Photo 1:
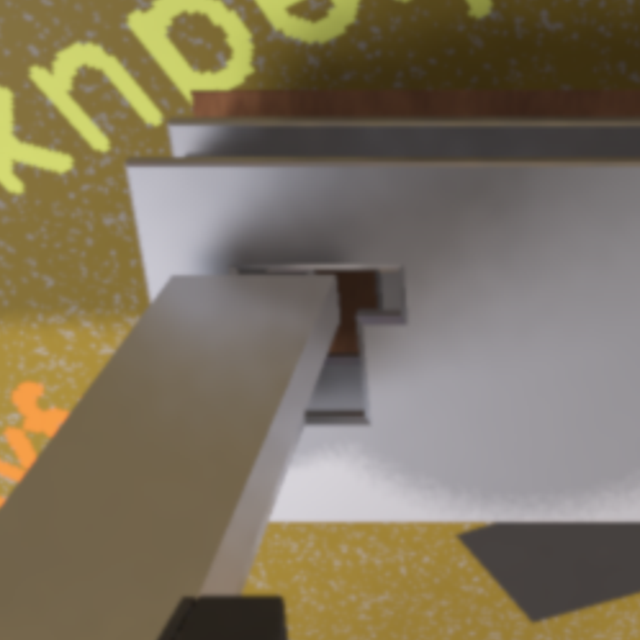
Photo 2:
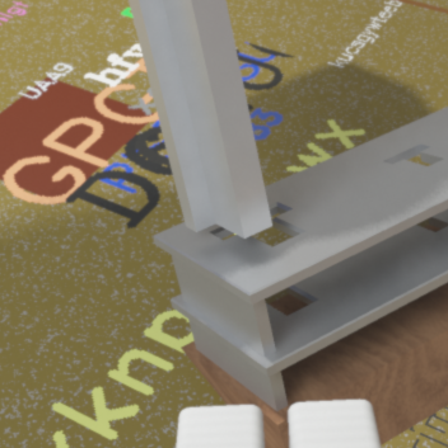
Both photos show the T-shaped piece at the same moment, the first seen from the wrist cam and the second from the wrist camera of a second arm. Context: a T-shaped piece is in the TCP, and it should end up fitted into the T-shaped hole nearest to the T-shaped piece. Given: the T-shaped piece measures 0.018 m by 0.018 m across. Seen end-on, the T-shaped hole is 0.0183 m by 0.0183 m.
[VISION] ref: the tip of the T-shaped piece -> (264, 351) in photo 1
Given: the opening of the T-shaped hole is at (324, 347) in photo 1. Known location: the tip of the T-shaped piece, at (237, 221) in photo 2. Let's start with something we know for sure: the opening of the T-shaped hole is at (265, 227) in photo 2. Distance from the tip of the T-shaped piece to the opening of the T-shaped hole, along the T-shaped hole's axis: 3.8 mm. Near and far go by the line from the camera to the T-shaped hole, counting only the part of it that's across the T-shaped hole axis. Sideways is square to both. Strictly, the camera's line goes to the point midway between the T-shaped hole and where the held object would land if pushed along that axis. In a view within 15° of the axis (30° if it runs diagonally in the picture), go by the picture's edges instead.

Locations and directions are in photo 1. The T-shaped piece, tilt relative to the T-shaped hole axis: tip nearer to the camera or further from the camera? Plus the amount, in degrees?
0 degrees

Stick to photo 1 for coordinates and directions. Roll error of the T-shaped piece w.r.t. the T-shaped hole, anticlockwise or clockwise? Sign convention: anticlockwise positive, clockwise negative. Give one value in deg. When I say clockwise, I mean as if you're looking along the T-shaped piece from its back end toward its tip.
0
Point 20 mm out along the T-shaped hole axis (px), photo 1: (295, 421)
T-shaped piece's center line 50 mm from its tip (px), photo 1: (147, 589)
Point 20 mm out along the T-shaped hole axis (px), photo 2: (248, 147)
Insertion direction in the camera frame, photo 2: [0.21, 0.87, 0.45]
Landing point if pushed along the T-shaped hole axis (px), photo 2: (241, 236)
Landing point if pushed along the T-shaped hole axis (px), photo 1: (270, 338)
